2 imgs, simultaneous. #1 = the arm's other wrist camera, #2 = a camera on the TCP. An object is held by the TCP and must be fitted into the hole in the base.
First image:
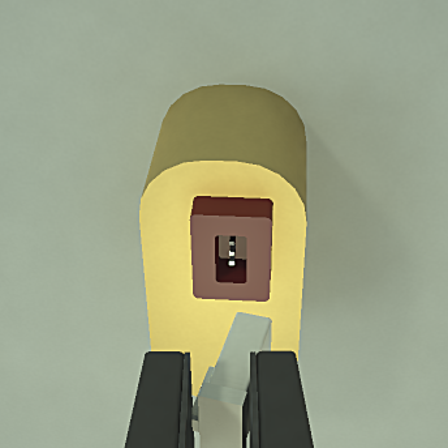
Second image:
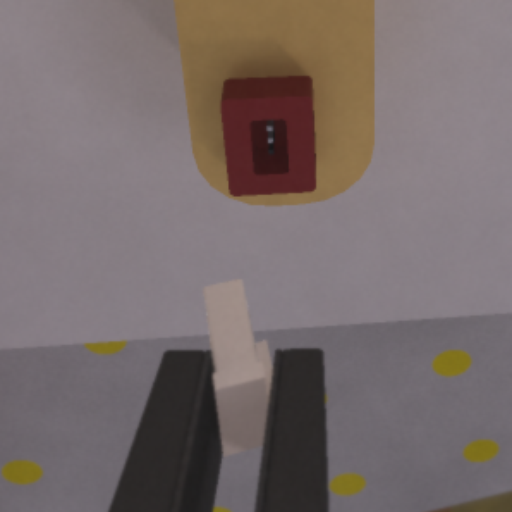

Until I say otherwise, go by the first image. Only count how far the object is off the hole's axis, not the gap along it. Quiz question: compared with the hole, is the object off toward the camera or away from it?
Toward it
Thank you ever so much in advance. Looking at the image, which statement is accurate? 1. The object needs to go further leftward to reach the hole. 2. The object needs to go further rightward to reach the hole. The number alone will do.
1
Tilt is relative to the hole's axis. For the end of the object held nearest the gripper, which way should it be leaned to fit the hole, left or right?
right
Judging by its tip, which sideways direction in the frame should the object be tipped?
Left
